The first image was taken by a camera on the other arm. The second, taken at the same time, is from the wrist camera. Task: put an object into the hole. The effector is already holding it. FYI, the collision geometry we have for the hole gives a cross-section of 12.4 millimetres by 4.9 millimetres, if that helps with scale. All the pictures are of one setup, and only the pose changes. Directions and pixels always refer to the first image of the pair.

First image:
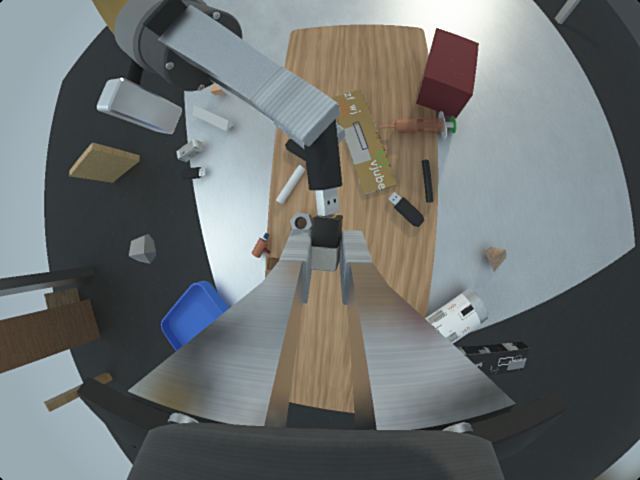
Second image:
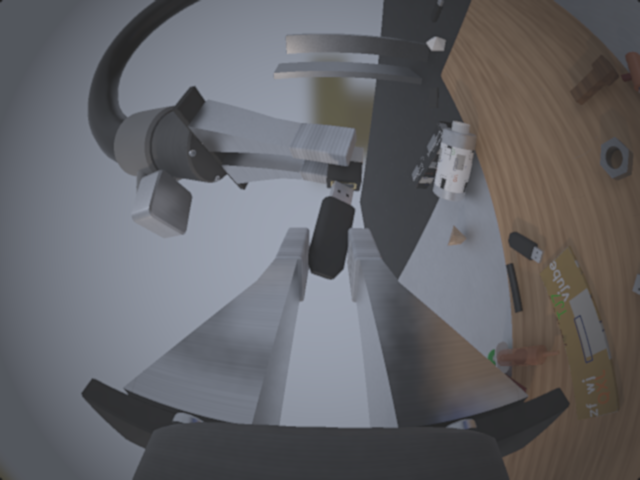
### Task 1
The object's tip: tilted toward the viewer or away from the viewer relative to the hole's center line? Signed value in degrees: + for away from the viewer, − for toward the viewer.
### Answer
+4.7

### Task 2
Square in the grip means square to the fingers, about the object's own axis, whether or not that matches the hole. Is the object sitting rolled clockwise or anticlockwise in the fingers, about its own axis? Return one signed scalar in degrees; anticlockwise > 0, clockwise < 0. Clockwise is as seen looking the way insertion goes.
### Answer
-26.7

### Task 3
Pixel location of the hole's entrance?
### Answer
[328, 216]

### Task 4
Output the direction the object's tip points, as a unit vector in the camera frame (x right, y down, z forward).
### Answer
[0.10, 0.96, 0.27]

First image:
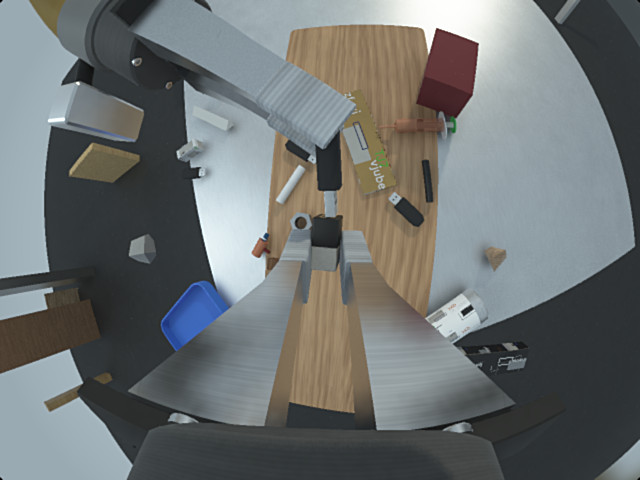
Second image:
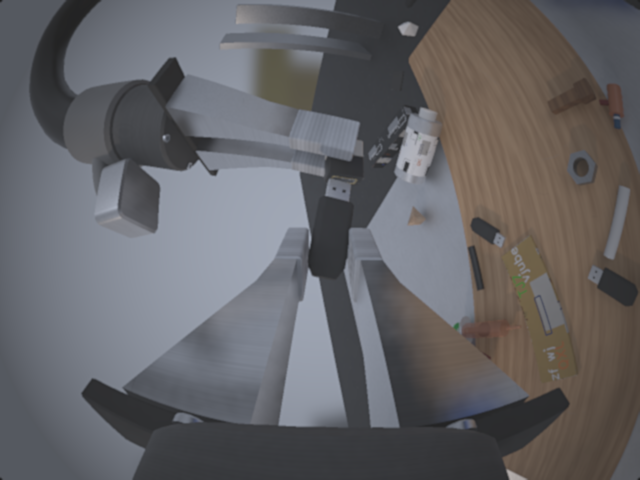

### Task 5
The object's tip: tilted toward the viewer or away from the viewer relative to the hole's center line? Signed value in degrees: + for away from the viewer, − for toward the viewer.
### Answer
+7.8

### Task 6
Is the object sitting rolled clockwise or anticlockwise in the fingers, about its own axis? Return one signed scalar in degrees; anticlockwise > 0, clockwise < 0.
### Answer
-13.2

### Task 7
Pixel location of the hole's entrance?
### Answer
[328, 216]

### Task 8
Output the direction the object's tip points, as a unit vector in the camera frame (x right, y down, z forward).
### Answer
[0.05, 0.94, 0.32]

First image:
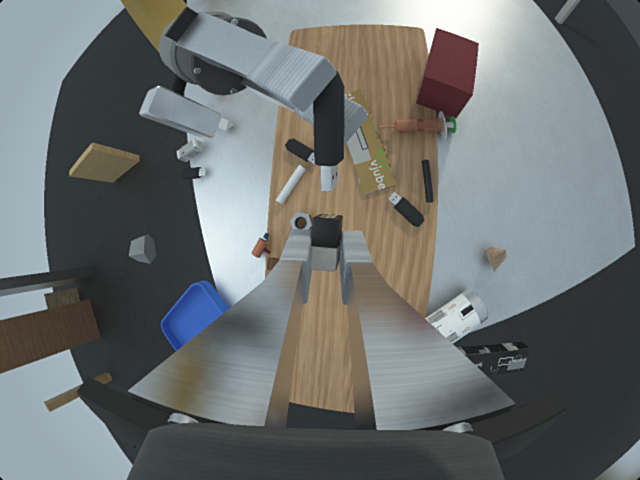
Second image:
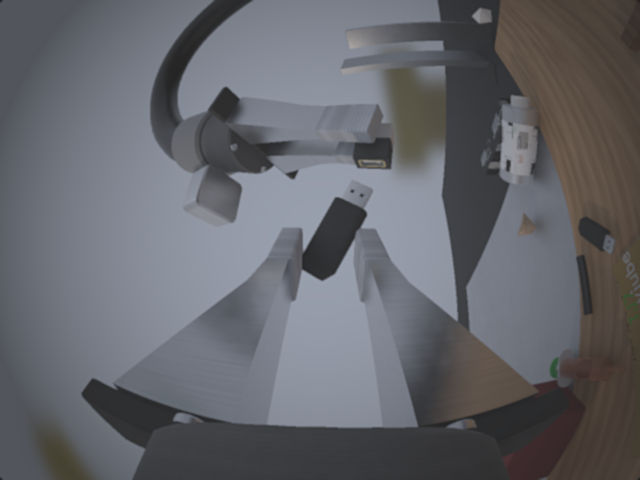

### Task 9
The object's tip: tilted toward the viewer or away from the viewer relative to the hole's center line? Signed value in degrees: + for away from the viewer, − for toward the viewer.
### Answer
+19.0

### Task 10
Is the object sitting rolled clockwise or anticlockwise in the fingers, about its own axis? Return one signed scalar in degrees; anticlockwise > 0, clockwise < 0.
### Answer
+13.3

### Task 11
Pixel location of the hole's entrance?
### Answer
[328, 216]

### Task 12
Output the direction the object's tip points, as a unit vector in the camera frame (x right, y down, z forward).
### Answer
[0.02, 0.86, 0.50]

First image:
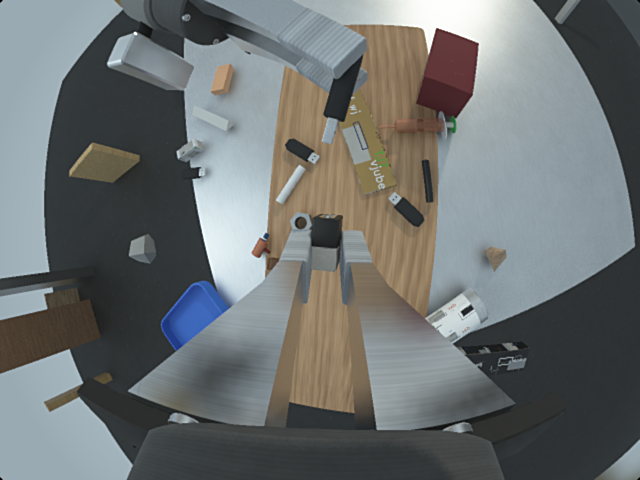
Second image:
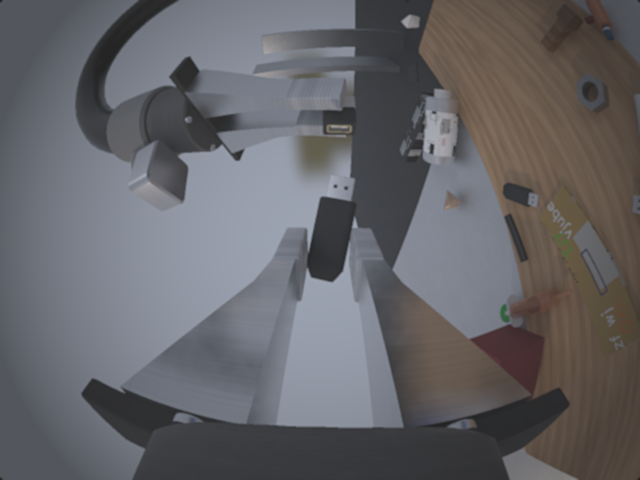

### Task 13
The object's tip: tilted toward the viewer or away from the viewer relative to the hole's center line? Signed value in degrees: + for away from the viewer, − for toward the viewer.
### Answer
+13.5

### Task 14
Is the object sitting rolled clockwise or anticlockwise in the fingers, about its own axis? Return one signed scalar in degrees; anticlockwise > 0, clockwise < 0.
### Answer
+7.4

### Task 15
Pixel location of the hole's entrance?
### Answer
[328, 216]

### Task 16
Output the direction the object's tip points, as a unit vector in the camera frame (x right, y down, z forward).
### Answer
[-0.26, 0.87, 0.42]

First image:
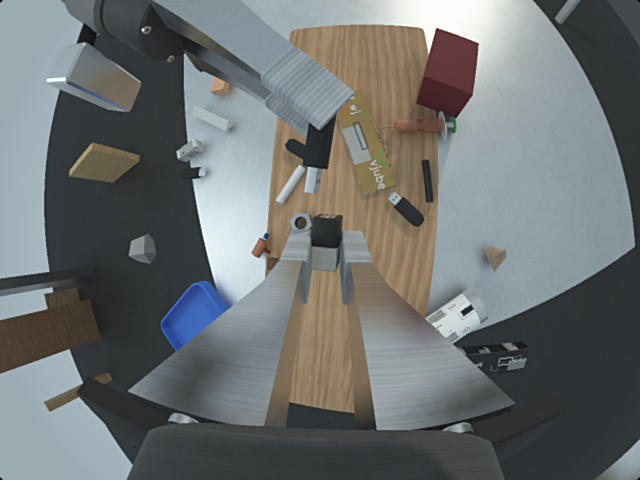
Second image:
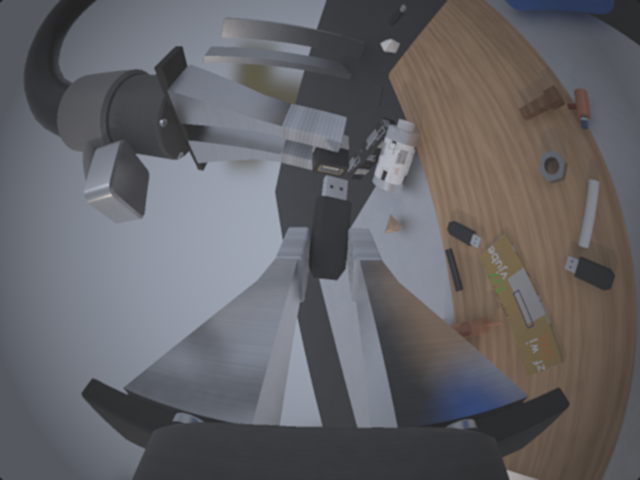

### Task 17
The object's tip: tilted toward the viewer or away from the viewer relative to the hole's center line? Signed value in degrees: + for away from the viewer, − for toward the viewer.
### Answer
+4.2

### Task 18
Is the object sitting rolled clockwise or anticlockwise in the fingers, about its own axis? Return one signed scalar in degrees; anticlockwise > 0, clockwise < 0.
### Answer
-19.9

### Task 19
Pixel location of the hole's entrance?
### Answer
[328, 216]

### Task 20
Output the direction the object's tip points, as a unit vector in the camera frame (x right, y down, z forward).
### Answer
[-0.15, 0.95, 0.27]

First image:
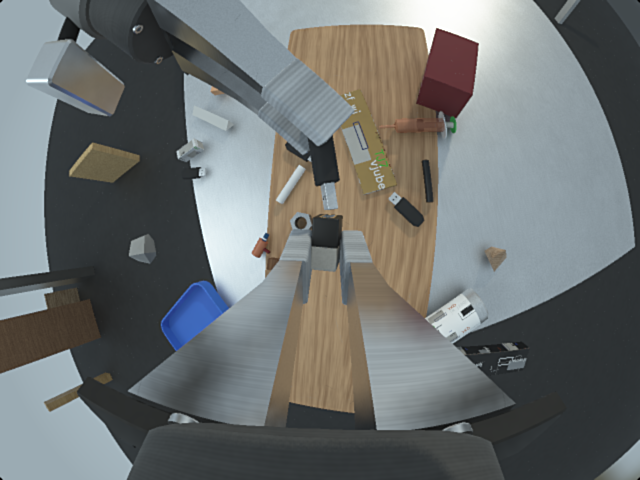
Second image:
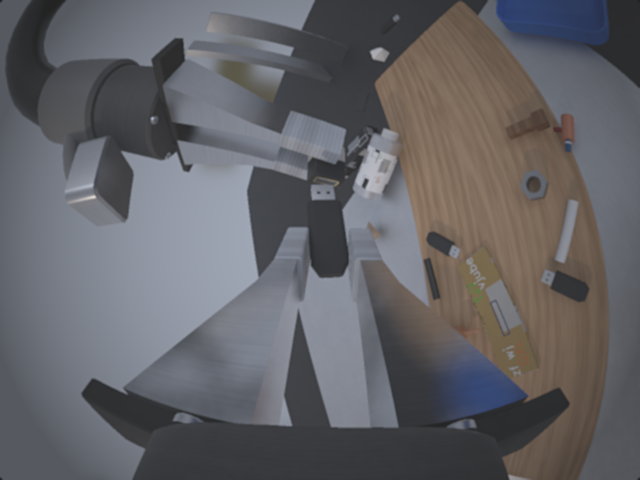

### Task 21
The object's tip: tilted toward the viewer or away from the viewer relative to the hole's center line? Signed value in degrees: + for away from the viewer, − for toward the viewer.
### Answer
-2.7

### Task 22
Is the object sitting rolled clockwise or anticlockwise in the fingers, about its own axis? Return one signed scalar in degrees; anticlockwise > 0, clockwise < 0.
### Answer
-7.3

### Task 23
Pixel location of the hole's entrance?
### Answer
[328, 216]

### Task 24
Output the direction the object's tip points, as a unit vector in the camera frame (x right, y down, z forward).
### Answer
[0.15, 0.98, 0.14]
